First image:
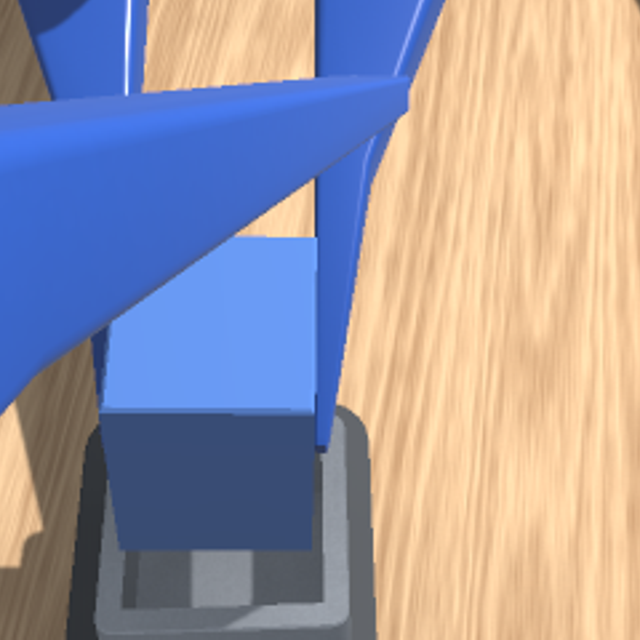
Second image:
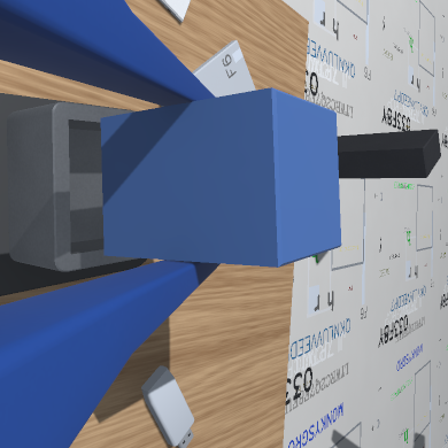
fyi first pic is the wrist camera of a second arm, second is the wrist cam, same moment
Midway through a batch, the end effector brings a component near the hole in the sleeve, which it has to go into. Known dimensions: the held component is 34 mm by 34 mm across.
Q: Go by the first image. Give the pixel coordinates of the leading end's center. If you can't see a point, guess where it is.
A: x=220, y=465
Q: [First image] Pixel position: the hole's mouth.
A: x=225, y=517
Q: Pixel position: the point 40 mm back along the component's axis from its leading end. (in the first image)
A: x=213, y=348
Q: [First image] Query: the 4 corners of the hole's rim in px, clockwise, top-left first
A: x=134, y=438, x=321, y=432, x=324, y=603, x=120, y=610
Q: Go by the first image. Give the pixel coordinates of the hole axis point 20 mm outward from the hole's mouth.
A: x=218, y=455
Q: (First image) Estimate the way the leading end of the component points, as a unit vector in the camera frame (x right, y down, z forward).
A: [-0.04, 0.68, 0.73]
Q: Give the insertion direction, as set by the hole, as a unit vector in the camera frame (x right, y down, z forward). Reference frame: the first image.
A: [0.01, 0.75, 0.66]
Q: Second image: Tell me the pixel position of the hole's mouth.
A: x=123, y=185
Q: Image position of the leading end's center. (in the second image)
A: x=147, y=186
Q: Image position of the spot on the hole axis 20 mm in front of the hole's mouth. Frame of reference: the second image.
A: x=170, y=185
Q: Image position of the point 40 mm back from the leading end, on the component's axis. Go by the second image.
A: x=276, y=179
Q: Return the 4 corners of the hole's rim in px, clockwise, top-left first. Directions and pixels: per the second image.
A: x=68, y=119, x=167, y=128, x=168, y=239, x=70, y=254
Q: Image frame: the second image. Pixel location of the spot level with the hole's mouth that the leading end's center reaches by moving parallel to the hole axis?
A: x=117, y=186
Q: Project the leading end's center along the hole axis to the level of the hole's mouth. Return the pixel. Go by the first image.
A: x=224, y=506
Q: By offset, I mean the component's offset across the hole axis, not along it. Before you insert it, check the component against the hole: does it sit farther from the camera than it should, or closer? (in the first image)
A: Farther
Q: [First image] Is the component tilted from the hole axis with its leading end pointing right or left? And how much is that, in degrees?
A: left, 1.5°
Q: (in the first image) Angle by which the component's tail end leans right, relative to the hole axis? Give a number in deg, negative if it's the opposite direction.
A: 1.5
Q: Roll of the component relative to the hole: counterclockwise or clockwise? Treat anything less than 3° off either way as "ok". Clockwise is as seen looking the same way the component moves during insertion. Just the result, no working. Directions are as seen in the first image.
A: ok
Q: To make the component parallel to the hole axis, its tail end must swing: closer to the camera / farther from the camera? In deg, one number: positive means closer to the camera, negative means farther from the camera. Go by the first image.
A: -6.0
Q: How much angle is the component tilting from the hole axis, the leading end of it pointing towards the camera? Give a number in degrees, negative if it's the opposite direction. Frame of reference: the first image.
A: -6.0
